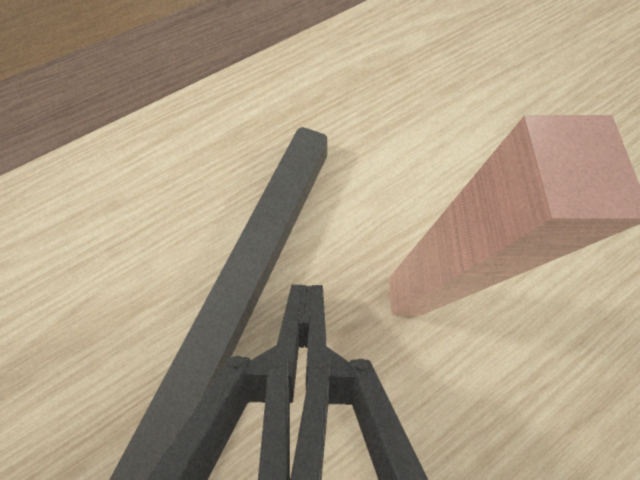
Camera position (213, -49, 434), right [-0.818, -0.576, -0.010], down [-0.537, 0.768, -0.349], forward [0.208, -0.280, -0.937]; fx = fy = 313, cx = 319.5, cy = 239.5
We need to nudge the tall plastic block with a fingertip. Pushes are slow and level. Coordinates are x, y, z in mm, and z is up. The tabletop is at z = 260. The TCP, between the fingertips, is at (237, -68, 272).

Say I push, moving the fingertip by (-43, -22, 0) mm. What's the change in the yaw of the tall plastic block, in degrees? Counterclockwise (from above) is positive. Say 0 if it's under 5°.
40

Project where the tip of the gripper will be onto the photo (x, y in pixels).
(402, 311)

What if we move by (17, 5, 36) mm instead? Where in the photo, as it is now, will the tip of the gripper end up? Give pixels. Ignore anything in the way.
(261, 268)

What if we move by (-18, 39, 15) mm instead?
(286, 390)

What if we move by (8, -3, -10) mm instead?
(299, 287)

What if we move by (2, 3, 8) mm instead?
(299, 296)

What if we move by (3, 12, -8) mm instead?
(290, 315)
